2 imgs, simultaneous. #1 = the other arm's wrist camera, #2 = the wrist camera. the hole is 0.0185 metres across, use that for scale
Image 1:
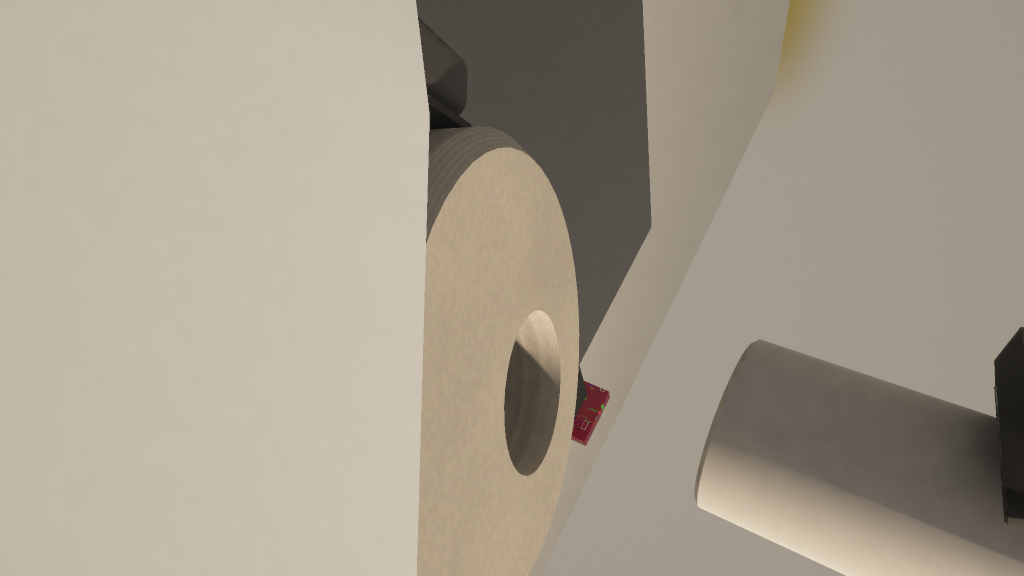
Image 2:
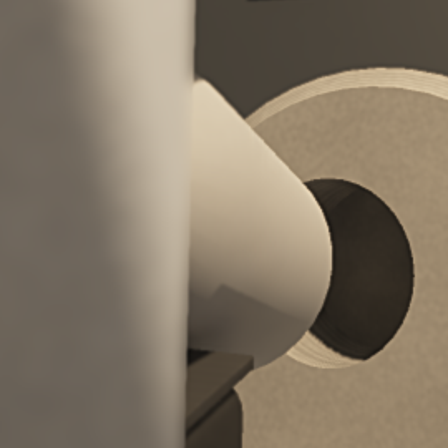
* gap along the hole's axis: 21 mm
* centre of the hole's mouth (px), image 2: (327, 271)
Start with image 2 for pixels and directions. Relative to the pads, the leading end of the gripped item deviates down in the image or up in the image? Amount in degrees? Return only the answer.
down, 20°
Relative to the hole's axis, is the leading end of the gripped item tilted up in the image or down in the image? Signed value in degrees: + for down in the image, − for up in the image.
8
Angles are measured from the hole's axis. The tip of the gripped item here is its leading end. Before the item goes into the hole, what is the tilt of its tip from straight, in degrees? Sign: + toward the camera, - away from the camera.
-15°
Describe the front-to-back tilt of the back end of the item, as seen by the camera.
Leaning toward the camera
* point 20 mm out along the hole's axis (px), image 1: (719, 409)
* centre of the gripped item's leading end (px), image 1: (726, 421)
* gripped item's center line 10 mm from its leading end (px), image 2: (194, 243)
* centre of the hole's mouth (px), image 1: (535, 391)
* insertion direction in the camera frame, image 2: [0.41, 0.19, 0.89]
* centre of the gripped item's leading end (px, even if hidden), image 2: (226, 261)
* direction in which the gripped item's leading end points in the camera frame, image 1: [-0.84, -0.30, 0.46]
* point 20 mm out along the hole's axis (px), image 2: (232, 281)
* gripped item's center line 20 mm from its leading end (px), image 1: (944, 507)
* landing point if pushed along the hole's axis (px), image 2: (325, 254)
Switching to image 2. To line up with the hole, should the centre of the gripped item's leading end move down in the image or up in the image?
down
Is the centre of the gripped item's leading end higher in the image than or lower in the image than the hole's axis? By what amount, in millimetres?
higher, 2 mm
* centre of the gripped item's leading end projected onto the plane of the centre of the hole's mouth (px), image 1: (538, 402)
